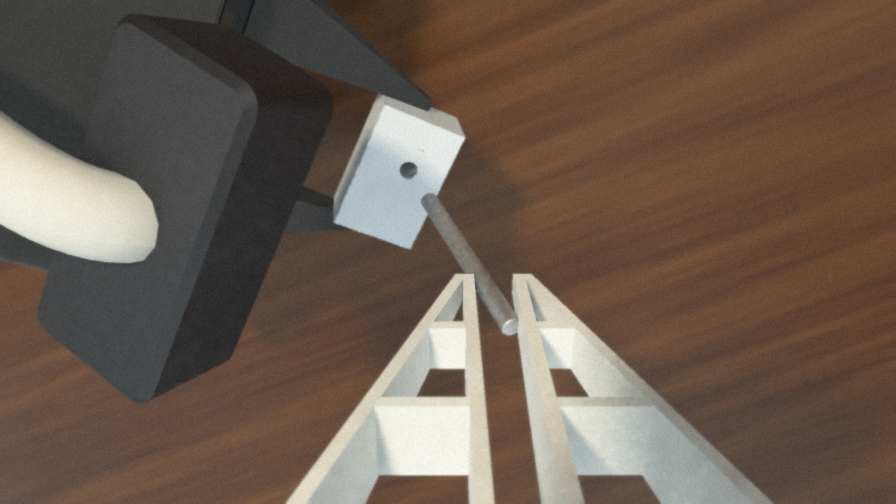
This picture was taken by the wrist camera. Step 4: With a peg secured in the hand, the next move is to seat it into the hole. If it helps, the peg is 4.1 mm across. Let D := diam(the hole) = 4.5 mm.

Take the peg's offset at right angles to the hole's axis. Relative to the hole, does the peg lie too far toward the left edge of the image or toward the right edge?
It lies too far toward the right edge.

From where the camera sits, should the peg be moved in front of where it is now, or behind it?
in front

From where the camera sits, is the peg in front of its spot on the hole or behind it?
behind

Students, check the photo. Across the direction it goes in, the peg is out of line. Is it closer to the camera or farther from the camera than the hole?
Farther

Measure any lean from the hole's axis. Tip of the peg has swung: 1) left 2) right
1

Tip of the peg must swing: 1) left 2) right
2

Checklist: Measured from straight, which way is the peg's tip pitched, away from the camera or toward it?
The tip is pitched 8° toward the camera.
